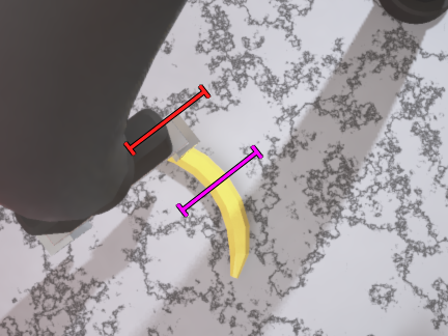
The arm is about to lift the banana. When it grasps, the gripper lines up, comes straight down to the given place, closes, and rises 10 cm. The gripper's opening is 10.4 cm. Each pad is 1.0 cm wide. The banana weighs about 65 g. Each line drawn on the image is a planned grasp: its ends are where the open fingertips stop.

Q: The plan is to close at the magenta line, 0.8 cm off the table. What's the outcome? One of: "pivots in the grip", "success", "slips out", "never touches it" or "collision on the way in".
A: success
